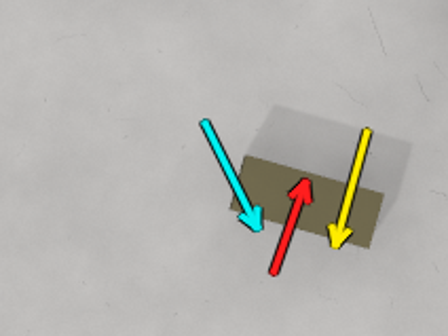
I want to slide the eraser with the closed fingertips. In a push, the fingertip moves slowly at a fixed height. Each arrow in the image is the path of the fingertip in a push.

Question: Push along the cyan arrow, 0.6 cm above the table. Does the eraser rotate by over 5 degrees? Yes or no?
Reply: Yes
